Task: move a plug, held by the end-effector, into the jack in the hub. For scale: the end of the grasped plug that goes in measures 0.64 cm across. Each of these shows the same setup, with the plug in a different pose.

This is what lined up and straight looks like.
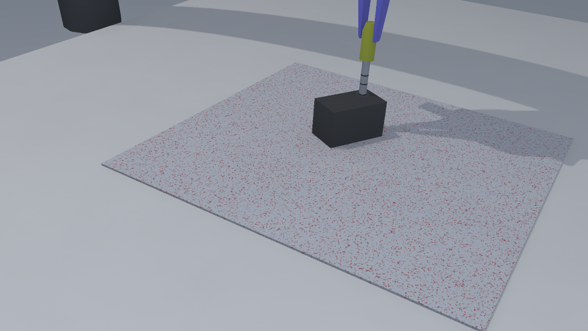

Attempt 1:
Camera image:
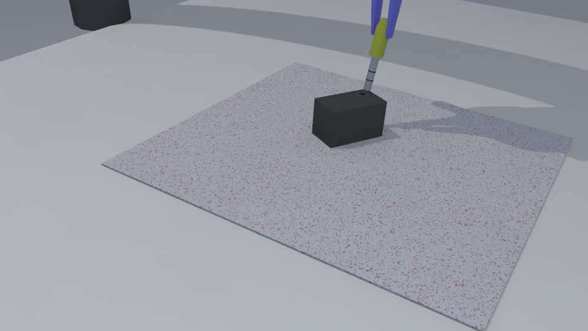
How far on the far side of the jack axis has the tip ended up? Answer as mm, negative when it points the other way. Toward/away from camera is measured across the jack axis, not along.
5

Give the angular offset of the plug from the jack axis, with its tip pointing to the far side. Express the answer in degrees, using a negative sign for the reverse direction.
-4.0
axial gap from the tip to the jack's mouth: 2 mm

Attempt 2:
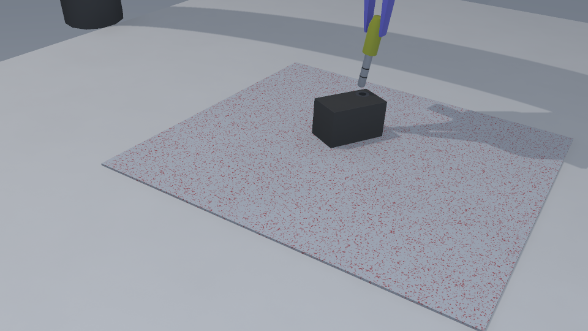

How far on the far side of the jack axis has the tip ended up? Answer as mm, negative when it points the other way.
1

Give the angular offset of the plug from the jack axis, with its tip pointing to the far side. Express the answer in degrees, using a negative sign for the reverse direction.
3.8
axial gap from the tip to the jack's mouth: 6 mm

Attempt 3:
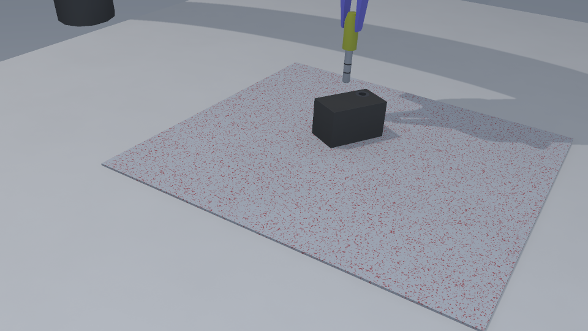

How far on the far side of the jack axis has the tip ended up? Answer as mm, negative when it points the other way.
17

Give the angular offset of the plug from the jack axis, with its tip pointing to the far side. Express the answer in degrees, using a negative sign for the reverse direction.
0.9
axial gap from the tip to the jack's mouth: 2 mm

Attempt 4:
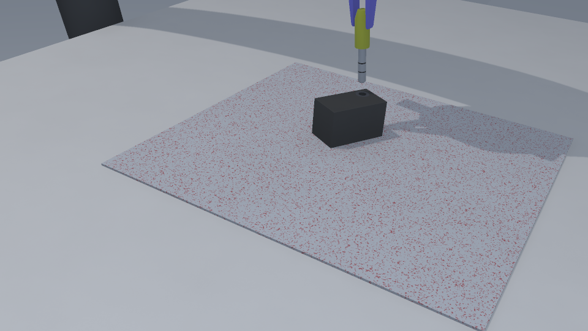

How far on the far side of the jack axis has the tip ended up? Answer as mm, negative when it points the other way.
3

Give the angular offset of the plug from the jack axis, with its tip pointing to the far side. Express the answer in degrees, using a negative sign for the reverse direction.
1.0
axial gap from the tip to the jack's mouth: 9 mm

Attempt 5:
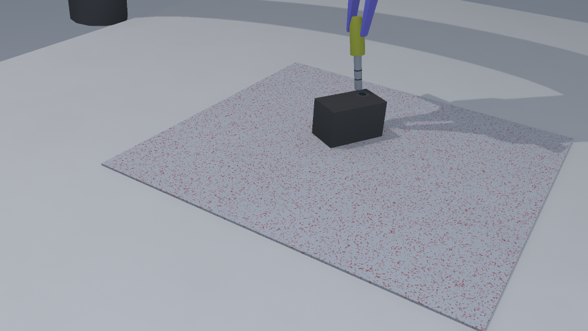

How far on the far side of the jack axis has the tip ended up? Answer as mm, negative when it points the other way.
3

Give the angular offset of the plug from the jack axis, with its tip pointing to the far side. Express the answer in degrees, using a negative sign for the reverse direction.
-3.7
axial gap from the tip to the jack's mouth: 2 mm

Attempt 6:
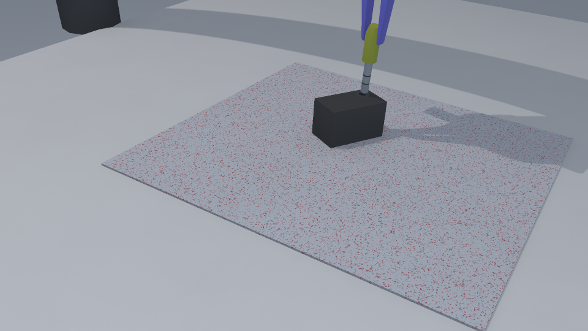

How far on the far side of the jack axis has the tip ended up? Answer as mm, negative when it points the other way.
-1

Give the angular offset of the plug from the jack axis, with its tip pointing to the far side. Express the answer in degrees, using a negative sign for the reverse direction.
9.7
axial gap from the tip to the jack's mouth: 2 mm
